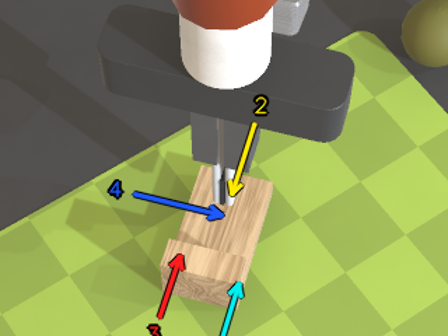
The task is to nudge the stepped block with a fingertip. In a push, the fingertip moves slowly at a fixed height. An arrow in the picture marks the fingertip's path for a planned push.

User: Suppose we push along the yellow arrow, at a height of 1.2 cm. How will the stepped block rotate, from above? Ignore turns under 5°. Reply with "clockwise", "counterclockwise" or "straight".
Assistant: straight
